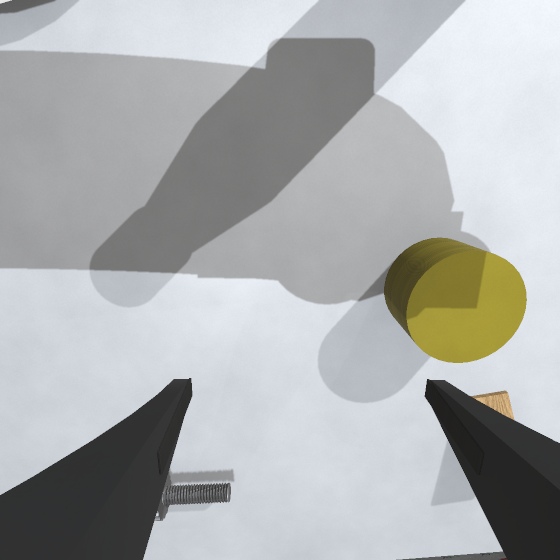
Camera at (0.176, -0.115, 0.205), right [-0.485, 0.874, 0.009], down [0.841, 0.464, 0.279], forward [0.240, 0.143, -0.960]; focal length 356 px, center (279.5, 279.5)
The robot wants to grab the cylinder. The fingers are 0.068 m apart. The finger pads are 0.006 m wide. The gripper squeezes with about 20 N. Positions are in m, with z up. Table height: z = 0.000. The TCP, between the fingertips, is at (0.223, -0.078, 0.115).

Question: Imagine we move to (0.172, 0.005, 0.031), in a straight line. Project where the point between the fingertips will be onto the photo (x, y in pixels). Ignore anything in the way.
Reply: (484, 287)

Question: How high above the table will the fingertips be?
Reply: 0.031 m

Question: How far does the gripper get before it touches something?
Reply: About 0.119 m

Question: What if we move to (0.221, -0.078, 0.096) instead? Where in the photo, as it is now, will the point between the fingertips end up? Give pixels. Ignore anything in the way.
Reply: (307, 351)

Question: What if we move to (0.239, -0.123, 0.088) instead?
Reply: (169, 325)

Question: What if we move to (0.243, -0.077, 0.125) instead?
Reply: (278, 466)

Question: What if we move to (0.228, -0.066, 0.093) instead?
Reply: (324, 377)
